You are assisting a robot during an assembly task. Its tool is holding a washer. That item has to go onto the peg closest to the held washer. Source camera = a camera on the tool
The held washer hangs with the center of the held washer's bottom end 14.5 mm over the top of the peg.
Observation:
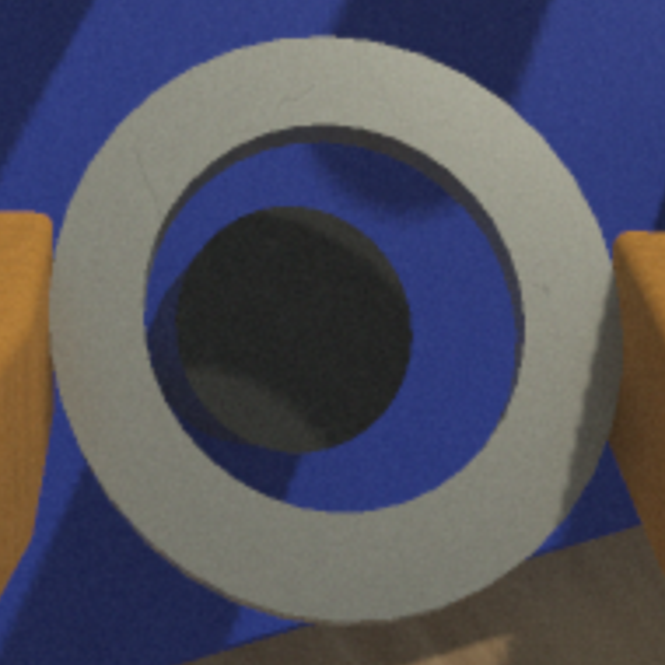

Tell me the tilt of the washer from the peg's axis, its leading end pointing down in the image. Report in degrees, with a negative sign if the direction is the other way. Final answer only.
9
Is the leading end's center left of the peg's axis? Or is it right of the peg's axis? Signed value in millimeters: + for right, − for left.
1.3
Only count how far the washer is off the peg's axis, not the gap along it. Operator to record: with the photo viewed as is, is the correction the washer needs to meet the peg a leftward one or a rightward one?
Leftward
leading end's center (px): [328, 324]
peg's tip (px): [293, 327]
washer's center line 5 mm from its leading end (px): [331, 311]
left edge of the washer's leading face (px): [53, 327]
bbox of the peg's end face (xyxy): [176, 206, 411, 451]
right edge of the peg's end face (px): [411, 327]
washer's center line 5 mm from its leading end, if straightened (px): [335, 321]
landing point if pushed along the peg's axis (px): [308, 330]
